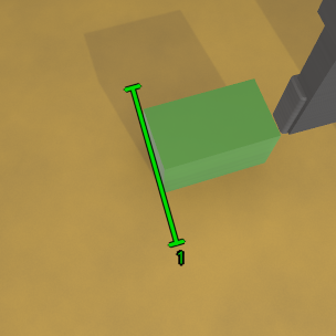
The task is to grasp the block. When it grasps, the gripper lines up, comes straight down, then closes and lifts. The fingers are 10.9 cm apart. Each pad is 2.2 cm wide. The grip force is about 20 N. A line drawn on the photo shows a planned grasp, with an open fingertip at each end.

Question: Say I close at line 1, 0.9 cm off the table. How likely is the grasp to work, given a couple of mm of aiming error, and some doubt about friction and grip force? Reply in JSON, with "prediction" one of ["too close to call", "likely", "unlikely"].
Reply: {"prediction": "likely"}
